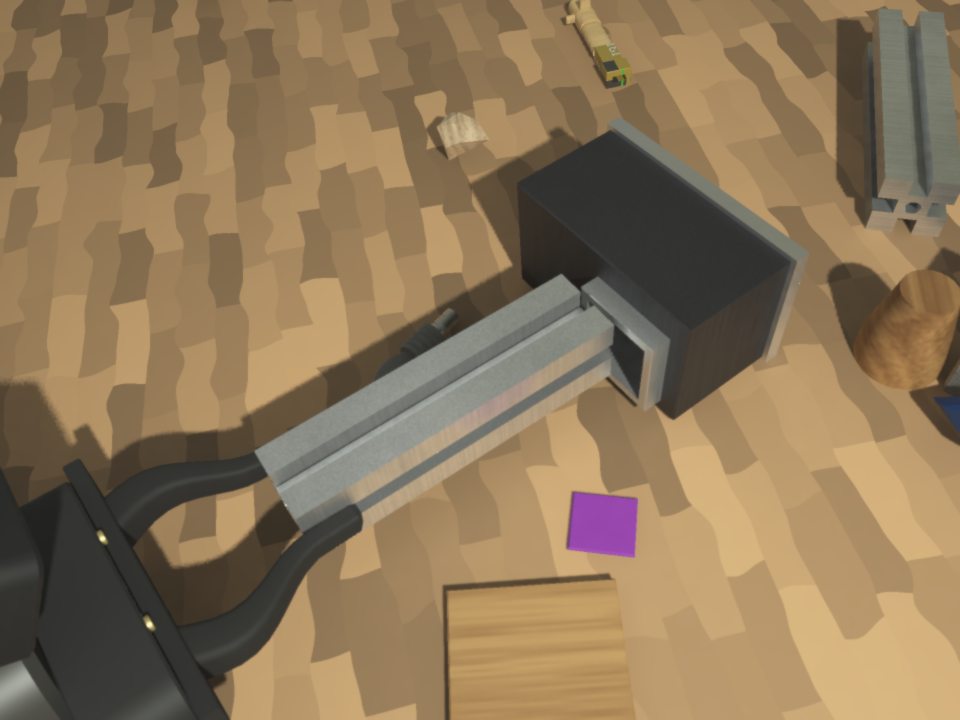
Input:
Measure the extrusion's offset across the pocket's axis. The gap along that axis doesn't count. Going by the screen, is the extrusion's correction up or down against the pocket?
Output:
The correction is down on the screen.
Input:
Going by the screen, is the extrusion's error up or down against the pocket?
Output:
The error is up on the screen.
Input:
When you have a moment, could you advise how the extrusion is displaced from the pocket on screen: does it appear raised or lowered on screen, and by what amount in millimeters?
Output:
Raised, 13.4 mm
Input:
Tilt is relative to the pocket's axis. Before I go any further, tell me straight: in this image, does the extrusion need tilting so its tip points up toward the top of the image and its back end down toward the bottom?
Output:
Yes
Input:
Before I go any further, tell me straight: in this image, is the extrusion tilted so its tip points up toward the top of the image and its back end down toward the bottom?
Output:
No
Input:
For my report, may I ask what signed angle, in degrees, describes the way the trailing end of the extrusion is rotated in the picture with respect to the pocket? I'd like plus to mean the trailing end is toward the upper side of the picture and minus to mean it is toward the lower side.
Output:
+1.7°
